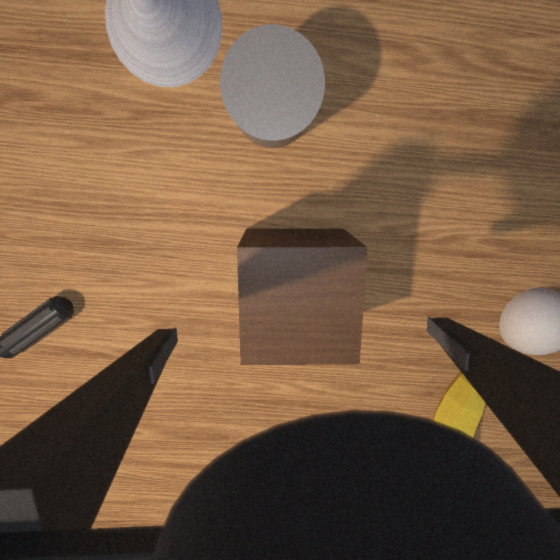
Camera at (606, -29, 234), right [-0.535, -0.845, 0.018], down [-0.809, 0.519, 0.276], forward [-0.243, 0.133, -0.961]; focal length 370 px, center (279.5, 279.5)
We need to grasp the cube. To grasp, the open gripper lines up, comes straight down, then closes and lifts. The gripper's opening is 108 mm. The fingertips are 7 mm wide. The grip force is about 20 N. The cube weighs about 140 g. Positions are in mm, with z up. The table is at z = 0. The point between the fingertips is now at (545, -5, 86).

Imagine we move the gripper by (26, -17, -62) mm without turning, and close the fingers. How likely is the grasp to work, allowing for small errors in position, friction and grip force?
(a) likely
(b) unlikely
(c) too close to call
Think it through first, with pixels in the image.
Open fingertips: (201, 237) and (390, 230)
Their height above the table: 24 mm
Way in: clear.
The fingers overlap it by 38 mm from their tips.
Width at the pads: 61 mm
Once gripped, the pads press on it head-on.
Weight: about 140 g
Center of mass: (297, 289), 31 mm horizontally from the middle of where it's gripped
The pads can hold that.
Answer: a

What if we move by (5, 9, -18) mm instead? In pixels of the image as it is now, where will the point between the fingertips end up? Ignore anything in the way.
(277, 315)

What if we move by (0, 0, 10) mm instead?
(304, 338)

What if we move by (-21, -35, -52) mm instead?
(365, 289)

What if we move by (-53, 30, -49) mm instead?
(298, 389)
